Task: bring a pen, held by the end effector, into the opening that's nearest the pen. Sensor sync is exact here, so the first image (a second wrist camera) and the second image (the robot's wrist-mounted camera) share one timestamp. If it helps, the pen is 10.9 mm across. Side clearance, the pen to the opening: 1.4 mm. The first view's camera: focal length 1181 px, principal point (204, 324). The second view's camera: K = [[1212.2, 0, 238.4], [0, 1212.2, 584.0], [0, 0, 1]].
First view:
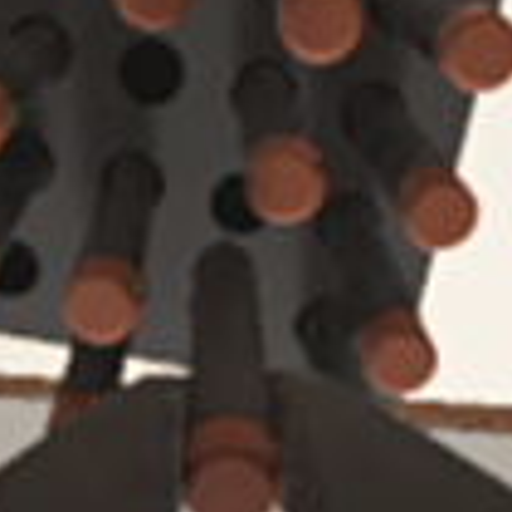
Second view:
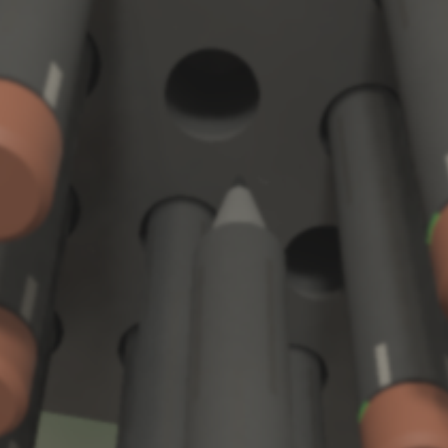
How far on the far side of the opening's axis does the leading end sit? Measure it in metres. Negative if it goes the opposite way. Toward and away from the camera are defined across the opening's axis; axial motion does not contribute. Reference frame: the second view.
0.000

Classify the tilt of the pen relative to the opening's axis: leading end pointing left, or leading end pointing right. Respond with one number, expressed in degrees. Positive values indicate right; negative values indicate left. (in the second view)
0
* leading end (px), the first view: (223, 239)
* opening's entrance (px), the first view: (241, 204)
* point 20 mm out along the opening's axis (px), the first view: (243, 231)
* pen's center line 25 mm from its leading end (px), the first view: (225, 282)
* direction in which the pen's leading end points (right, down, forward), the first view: [0.01, -0.35, 0.94]
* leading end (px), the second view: (238, 179)
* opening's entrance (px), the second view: (212, 95)
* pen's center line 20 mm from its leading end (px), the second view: (238, 265)
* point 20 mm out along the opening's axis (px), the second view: (209, 165)
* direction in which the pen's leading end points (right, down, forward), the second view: [0.00, -0.73, 0.68]
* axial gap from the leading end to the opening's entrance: 0.024 m
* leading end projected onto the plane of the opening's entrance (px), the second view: (238, 93)
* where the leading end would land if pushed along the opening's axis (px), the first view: (223, 206)

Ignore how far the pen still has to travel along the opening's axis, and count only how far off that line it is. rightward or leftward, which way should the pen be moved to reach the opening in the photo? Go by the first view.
rightward
